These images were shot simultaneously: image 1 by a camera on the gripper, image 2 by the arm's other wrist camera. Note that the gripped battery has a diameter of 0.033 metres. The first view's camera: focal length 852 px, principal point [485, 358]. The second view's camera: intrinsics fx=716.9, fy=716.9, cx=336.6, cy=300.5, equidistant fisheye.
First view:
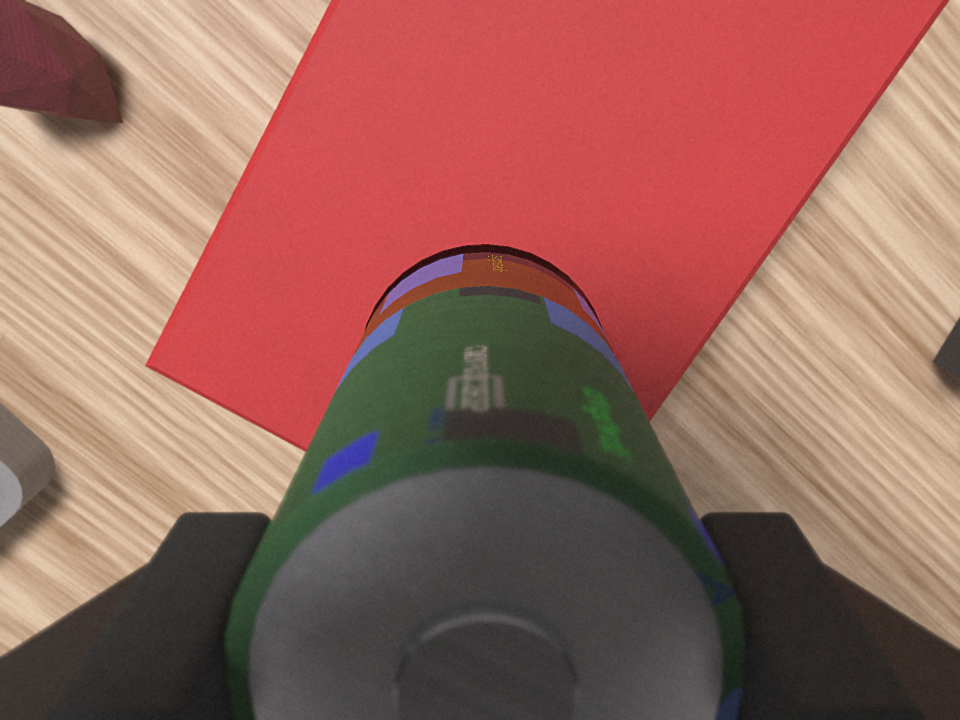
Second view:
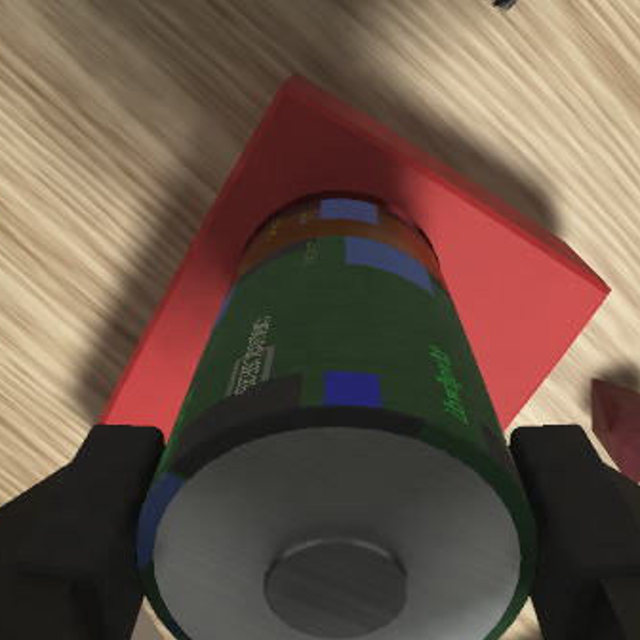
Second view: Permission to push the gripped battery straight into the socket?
Yes. It's lined up and straight, so slide it straight in.
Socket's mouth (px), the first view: [483, 366]
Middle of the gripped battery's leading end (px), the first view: [483, 376]
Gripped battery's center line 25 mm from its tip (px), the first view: [484, 453]
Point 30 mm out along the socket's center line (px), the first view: [483, 457]
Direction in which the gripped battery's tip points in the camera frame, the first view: [0.00, -0.30, 0.95]
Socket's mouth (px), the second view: [338, 292]
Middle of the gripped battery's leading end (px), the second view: [338, 302]
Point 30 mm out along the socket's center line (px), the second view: [338, 379]
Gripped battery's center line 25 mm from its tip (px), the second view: [338, 376]
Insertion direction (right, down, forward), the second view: [0.00, -0.36, 0.93]
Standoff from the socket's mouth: 4.1 mm
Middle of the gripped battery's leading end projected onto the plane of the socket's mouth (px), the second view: [338, 292]
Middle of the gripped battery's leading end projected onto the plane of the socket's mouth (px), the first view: [483, 366]
